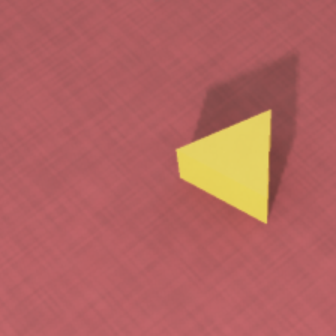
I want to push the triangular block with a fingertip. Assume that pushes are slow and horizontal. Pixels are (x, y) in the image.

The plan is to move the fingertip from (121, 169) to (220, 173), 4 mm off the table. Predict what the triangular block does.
It slides along with almost no turn.
